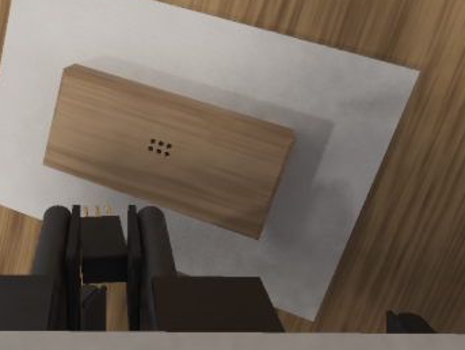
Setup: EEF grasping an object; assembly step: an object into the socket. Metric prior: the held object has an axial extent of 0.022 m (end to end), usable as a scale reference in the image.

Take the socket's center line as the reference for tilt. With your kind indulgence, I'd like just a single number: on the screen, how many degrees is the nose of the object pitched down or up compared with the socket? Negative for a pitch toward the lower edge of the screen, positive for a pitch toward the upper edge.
+4°

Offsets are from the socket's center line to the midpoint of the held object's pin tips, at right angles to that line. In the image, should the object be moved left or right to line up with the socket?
Right

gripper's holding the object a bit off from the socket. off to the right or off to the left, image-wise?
to the left

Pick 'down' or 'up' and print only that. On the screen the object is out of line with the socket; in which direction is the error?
down

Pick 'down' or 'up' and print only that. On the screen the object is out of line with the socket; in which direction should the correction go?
up

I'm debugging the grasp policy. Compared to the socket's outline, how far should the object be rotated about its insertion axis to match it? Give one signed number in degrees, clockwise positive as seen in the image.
13°

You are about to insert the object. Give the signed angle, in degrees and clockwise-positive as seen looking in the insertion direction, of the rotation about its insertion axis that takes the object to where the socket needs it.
+13°

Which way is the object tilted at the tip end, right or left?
Left
